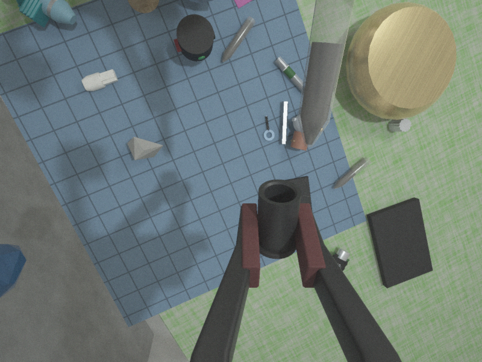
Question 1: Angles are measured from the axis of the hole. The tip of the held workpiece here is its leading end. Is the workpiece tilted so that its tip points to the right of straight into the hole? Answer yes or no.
no
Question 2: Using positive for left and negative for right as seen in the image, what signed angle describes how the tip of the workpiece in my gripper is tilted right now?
2°
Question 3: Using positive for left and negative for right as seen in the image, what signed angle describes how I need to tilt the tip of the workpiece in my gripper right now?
-2°
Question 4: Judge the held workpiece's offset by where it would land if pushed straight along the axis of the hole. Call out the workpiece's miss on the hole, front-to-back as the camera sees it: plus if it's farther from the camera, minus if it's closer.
-4 mm
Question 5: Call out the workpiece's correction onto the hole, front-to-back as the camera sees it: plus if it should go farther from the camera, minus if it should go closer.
+4 mm
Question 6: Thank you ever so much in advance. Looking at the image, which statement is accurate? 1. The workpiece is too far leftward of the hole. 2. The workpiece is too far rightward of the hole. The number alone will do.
2
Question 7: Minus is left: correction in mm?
-8 mm
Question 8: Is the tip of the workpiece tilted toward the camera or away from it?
toward
